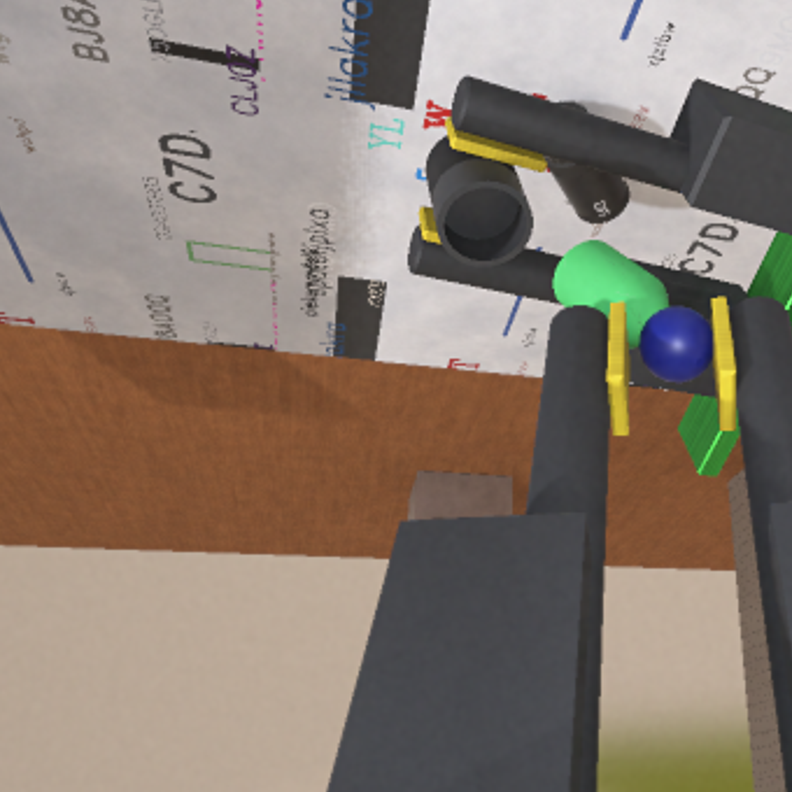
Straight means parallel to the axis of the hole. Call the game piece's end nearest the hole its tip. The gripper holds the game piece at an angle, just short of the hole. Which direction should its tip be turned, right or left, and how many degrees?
Right, 19 degrees
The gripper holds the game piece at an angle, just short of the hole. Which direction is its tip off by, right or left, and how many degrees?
Left, 19 degrees
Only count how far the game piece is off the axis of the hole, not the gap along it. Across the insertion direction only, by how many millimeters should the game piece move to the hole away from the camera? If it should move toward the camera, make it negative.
-3.5 mm
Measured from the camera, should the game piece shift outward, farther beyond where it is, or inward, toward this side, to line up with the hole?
Inward
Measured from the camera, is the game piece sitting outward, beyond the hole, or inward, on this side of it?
Outward
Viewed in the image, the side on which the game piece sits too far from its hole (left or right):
Right
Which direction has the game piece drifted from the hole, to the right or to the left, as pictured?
It has drifted to the right.
